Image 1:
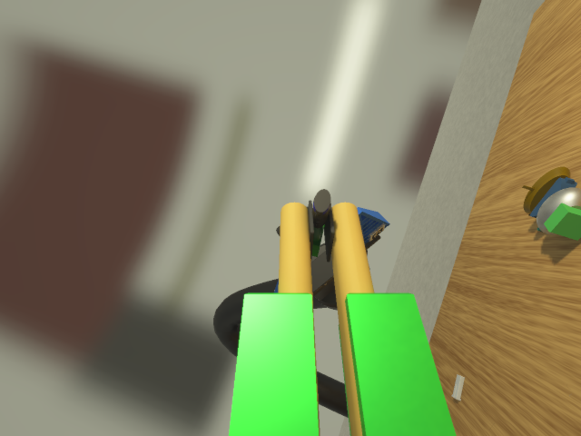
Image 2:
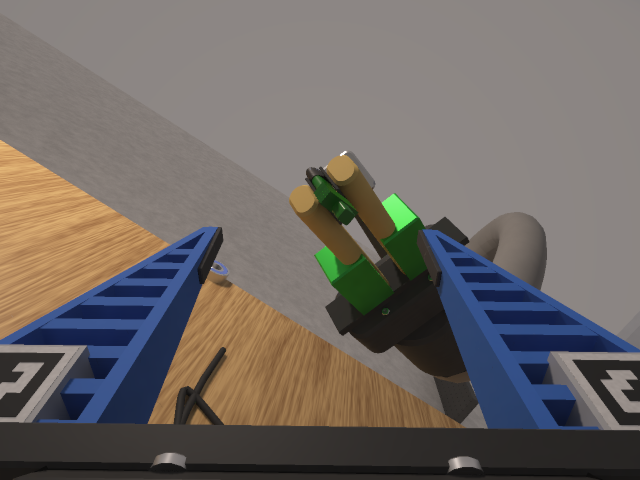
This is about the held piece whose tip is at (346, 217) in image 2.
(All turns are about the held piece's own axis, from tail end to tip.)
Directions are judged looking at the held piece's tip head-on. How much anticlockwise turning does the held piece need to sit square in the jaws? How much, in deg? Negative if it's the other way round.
-14
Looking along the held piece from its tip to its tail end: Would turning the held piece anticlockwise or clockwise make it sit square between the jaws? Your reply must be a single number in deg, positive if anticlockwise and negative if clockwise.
-14
